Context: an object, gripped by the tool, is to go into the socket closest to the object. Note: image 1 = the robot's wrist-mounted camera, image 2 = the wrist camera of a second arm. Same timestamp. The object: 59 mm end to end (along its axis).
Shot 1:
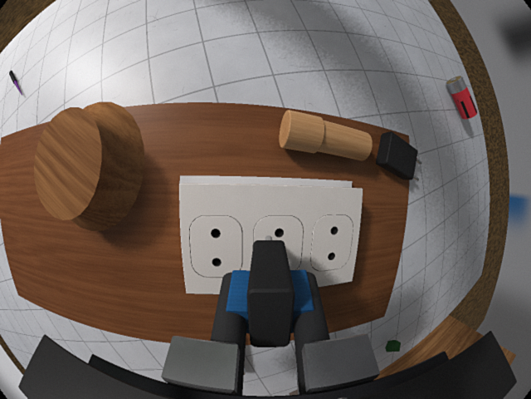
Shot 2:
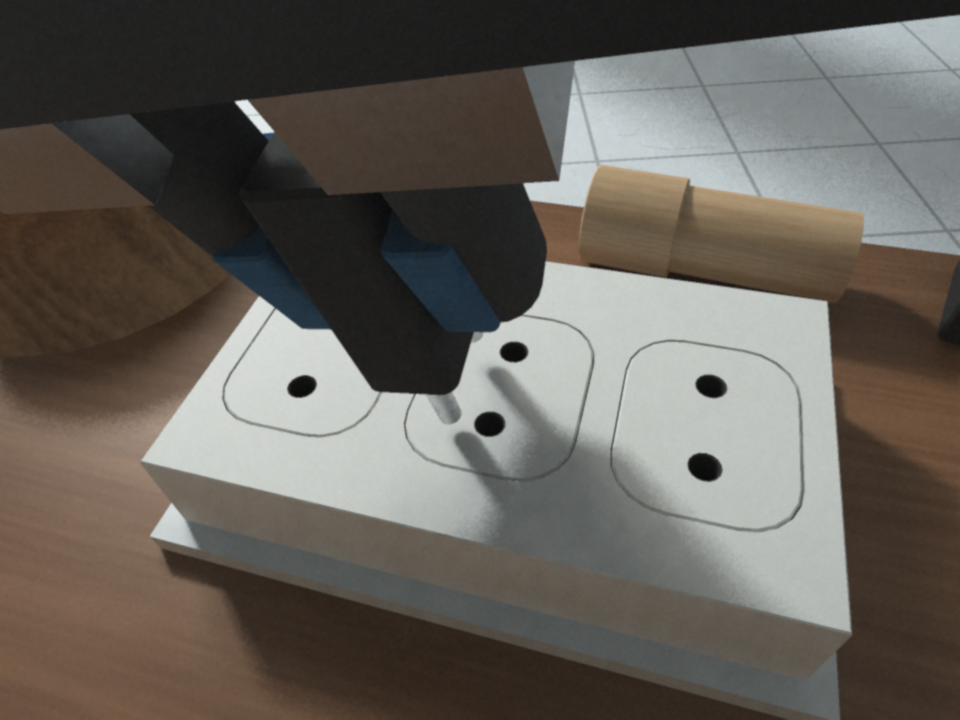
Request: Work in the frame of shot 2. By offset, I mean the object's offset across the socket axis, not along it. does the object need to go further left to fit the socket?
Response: no
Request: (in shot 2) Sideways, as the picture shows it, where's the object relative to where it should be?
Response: Too far left
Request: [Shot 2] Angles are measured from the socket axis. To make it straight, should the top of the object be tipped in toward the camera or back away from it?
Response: It should be tipped 4 degrees back away from the camera.
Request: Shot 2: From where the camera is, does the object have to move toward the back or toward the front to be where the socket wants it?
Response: front
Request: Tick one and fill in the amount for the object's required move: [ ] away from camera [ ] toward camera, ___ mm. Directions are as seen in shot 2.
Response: Toward camera, 0.6 mm
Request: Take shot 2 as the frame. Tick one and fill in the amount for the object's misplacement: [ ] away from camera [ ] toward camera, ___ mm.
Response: Away from camera, 0.6 mm
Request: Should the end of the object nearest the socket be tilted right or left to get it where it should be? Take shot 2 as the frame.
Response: left
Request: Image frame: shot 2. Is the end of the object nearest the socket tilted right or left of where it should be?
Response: right
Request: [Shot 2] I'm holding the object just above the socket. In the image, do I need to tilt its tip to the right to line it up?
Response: No
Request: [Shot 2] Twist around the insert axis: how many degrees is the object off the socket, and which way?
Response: 2°, counterclockwise
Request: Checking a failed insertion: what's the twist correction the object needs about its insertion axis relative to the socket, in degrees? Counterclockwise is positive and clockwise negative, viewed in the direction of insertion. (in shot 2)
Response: -2°
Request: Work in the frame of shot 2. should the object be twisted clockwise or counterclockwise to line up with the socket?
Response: clockwise
